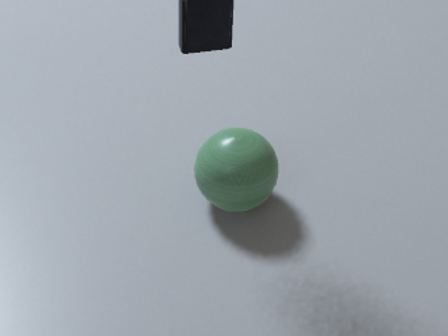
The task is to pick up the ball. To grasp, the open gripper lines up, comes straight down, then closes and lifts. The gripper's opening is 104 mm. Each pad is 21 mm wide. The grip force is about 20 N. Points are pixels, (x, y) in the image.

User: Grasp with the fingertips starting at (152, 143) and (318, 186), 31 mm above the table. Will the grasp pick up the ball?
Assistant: Yes
